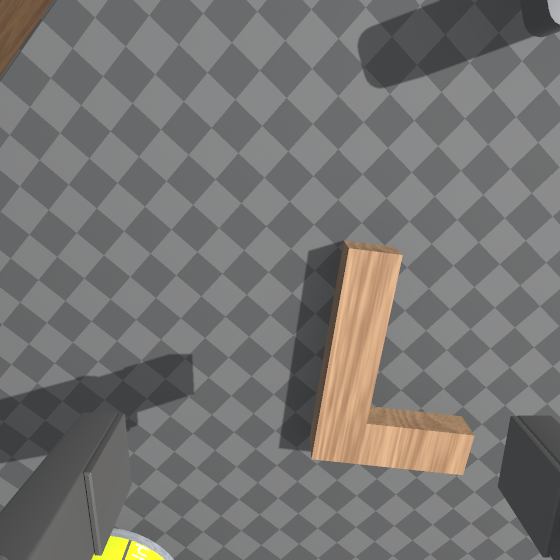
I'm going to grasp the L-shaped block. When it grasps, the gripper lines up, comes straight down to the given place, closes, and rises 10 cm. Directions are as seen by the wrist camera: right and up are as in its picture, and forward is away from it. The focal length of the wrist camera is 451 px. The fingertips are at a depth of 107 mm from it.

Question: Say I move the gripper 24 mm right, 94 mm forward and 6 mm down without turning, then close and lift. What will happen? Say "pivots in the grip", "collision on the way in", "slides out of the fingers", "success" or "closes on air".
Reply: success
